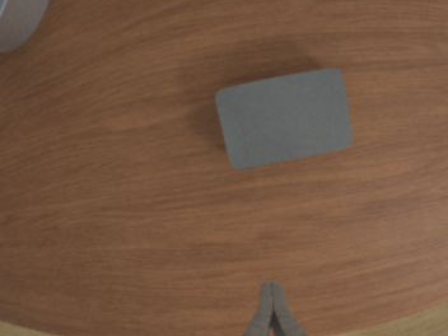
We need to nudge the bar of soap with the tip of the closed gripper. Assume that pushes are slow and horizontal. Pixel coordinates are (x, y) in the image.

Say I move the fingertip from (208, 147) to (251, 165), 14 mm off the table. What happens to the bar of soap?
It slides, and turns counterclockwise by about 20° (seen from above).
